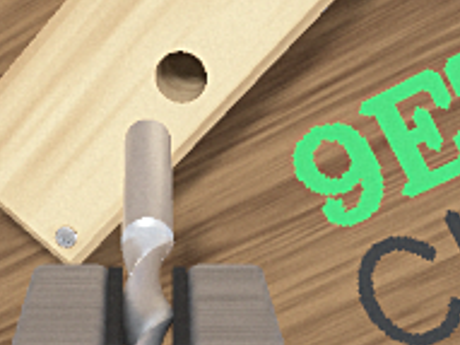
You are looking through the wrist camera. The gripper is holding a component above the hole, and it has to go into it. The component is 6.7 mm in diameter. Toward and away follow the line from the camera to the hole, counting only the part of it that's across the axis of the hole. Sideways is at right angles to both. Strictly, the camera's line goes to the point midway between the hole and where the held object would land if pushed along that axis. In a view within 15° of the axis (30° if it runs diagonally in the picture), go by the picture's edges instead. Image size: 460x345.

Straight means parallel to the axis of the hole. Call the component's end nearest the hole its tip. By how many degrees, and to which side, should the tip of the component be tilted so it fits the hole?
13.0° to the right
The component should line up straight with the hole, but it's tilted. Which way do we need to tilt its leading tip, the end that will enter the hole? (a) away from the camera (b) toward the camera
a
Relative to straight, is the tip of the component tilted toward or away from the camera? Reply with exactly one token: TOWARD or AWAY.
TOWARD
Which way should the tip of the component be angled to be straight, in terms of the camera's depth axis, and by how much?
Away from the camera, 2.7°
